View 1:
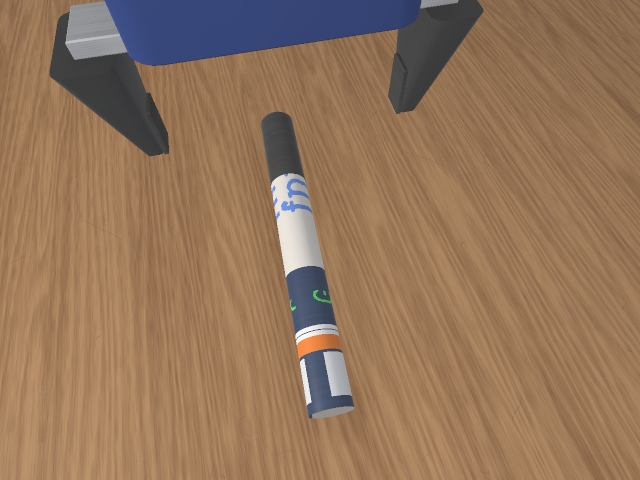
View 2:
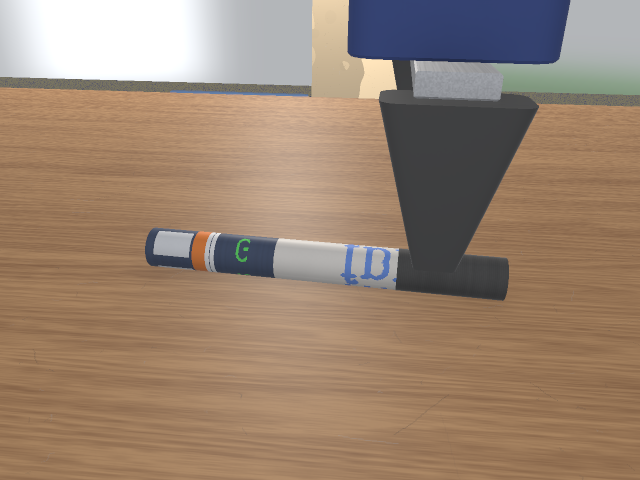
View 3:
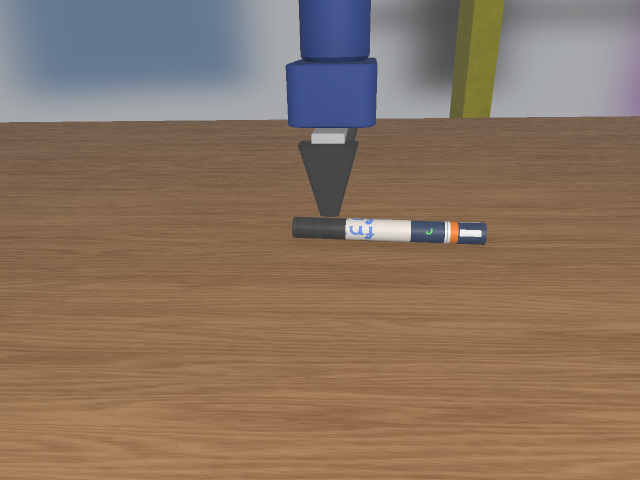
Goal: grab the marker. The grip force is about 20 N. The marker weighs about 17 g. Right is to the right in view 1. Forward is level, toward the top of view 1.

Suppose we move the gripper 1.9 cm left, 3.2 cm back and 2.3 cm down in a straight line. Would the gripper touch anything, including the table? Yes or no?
No
